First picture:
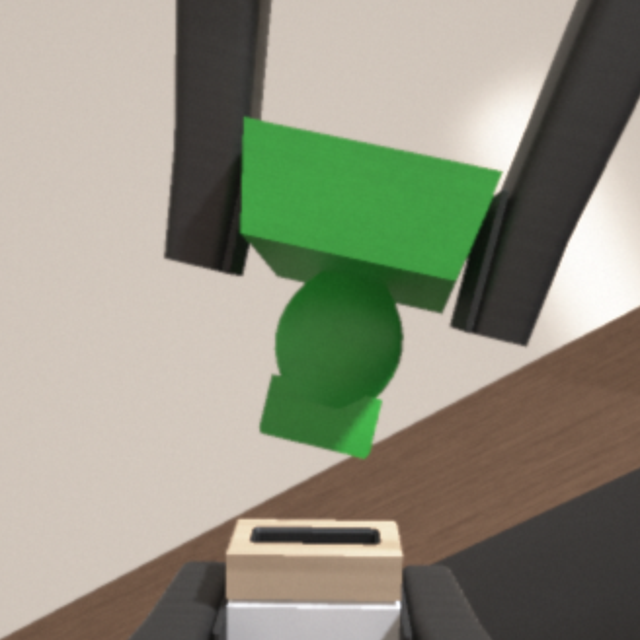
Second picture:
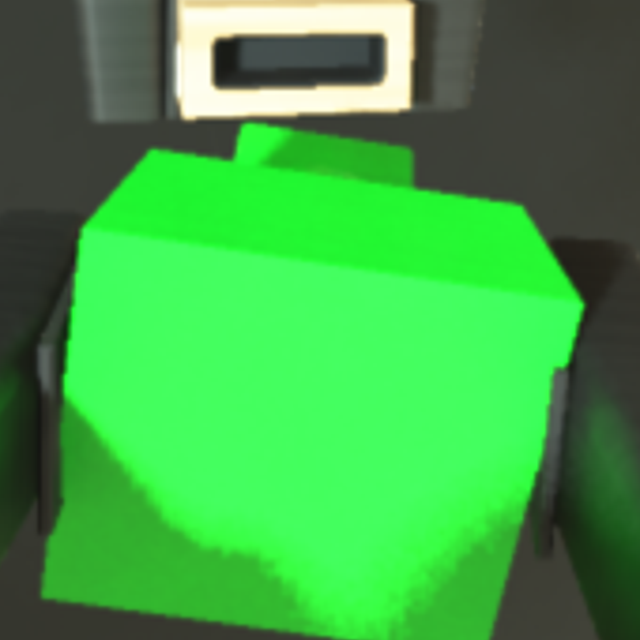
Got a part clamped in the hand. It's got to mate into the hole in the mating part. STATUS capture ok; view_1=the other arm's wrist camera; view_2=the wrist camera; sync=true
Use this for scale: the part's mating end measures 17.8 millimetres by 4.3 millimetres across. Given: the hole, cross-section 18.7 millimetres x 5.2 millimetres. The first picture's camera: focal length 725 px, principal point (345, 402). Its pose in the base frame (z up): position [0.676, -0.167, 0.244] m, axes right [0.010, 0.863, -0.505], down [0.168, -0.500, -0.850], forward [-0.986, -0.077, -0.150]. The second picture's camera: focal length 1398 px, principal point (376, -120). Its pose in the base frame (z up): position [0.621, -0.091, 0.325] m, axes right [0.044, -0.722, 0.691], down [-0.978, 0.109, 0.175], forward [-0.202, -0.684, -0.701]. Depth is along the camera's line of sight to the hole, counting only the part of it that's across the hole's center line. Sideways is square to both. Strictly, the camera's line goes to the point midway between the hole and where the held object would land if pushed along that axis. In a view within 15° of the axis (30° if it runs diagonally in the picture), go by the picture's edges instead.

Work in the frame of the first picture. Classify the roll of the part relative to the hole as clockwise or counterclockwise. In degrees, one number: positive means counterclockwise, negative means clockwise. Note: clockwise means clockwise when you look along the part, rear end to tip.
-7
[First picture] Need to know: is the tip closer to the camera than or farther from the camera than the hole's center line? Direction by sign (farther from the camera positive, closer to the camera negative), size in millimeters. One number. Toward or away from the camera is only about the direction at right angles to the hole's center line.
6.5
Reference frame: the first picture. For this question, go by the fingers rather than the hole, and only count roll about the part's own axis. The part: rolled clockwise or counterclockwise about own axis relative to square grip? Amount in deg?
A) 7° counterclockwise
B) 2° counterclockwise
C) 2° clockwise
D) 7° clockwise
D
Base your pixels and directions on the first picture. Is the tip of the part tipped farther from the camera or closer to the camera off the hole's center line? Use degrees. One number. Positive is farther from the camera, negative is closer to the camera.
-14
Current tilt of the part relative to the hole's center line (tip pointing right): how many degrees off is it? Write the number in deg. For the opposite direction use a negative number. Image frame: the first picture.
-13
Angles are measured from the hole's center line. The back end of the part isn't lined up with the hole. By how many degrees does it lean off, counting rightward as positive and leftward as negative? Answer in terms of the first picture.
+13°
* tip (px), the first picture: (313, 445)
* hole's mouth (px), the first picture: (315, 535)
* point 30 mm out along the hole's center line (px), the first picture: (318, 343)
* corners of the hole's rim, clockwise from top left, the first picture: (257, 527), (375, 529), (377, 543), (253, 541)
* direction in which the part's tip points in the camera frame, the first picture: [-0.23, 0.97, -0.01]
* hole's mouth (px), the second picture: (300, 61)
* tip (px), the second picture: (324, 152)
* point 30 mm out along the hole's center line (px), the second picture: (353, 146)
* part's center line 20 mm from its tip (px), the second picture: (314, 272)
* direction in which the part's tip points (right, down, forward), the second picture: [0.01, -0.37, 0.93]
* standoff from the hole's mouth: 12.5 mm
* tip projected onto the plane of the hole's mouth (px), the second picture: (305, 116)
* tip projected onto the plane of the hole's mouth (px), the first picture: (312, 518)
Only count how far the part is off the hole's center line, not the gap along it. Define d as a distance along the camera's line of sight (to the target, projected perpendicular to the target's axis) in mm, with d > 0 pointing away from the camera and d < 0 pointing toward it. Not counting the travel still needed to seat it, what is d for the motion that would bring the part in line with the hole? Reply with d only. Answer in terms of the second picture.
-6.0
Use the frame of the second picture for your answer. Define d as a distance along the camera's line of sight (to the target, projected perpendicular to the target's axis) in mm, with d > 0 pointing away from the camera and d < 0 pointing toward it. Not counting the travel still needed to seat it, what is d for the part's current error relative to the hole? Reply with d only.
6.0
